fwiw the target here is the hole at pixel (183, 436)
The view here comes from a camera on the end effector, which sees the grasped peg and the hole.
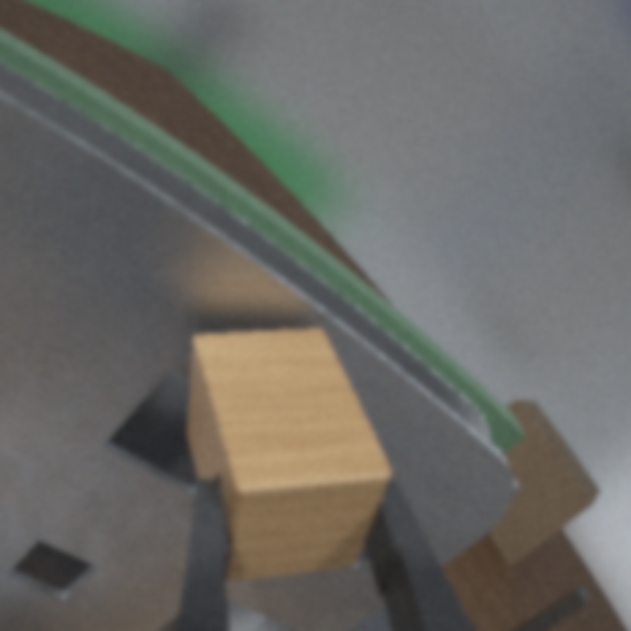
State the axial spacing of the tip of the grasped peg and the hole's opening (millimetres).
3 mm

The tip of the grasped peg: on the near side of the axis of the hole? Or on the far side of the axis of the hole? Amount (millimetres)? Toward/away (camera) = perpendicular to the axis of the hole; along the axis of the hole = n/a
Near side, 14 mm

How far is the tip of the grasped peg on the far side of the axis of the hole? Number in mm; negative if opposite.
-14

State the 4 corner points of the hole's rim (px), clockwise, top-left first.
[171, 368], [266, 426], [193, 496], [101, 446]

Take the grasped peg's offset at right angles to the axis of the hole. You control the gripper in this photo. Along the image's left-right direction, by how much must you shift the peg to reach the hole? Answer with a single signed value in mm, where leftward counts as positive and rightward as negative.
+14 mm

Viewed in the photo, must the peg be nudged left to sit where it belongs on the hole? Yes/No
Yes

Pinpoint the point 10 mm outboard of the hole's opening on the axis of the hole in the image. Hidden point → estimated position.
[185, 472]

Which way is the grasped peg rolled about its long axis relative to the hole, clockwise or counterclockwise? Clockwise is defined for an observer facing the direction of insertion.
Counterclockwise

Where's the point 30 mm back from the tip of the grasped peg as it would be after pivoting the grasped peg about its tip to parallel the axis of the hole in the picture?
[274, 502]

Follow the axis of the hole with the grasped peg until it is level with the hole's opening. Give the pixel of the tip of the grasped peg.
[249, 370]

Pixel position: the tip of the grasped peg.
[251, 380]

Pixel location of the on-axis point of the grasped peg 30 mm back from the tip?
[297, 512]

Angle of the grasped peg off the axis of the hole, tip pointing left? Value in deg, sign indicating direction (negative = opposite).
7

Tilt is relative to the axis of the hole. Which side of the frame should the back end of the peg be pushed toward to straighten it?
Left

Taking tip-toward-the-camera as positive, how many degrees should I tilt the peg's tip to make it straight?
-6 degrees

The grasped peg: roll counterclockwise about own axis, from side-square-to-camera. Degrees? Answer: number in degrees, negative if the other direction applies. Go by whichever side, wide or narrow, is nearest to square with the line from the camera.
-21

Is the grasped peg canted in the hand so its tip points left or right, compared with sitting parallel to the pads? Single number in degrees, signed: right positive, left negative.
-7
